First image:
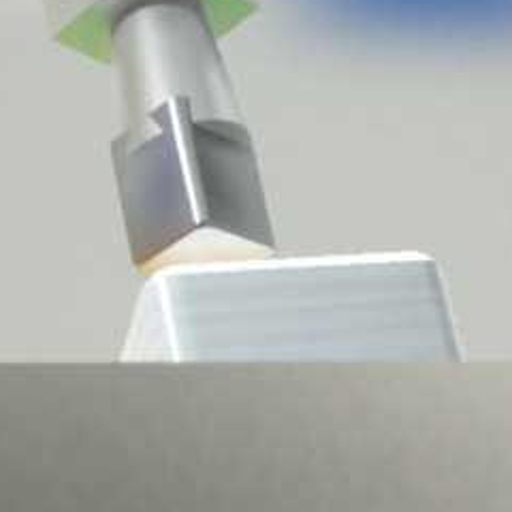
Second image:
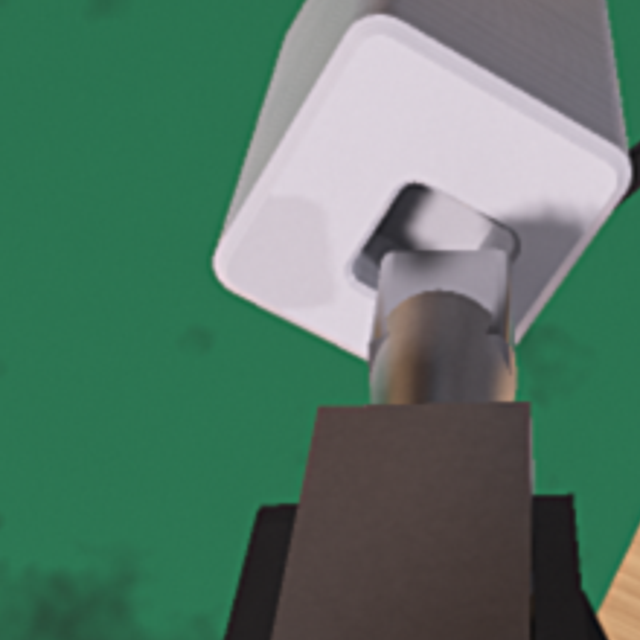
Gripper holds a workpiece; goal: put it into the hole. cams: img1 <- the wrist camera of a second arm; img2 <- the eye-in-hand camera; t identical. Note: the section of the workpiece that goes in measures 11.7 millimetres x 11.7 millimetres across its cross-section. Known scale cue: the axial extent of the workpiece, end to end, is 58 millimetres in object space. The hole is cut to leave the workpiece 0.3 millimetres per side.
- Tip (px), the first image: (206, 261)
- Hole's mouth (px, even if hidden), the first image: (234, 335)
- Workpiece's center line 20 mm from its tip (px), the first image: (172, 100)
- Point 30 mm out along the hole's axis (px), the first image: (183, 90)
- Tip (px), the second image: (449, 303)
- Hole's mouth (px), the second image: (432, 259)
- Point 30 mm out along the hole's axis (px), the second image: (417, 433)
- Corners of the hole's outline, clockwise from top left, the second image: (408, 178), (521, 240), (455, 336), (344, 278)
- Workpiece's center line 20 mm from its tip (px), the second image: (438, 427)
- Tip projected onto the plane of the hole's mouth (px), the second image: (452, 260)
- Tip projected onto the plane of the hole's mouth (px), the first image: (220, 333)

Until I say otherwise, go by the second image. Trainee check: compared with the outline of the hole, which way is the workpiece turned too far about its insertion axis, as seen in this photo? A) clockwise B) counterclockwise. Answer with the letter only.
B

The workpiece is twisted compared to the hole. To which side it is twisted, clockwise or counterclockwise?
Counterclockwise

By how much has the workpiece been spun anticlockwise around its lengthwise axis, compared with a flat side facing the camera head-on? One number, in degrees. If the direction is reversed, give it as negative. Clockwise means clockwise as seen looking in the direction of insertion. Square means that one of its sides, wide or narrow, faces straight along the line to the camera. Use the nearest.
7

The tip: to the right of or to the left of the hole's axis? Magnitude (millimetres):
2 mm right

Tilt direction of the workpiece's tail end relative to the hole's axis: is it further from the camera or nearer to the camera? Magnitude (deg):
1° further
